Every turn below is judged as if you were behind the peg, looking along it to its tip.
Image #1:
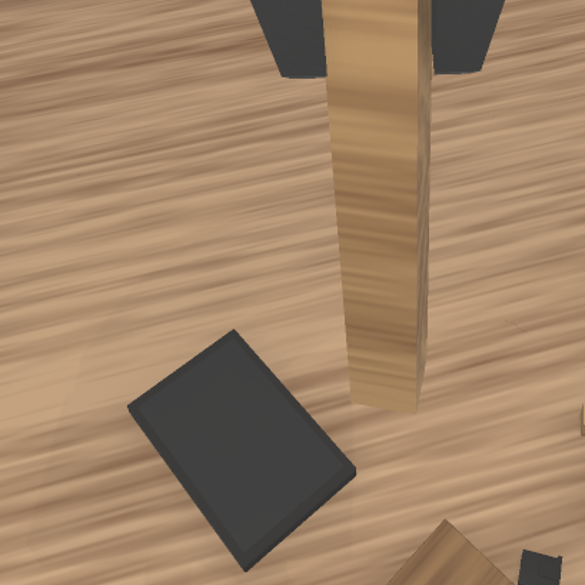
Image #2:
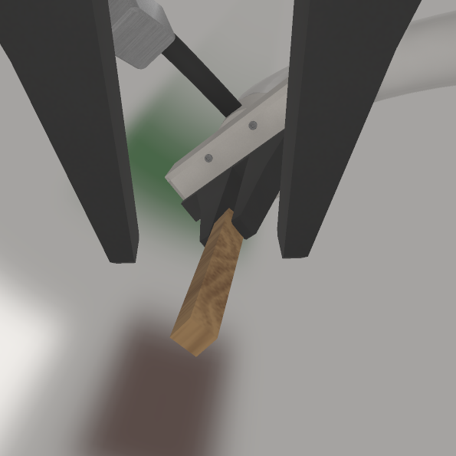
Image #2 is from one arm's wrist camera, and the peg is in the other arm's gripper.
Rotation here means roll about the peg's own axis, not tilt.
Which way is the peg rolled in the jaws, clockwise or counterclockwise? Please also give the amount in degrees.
13° clockwise
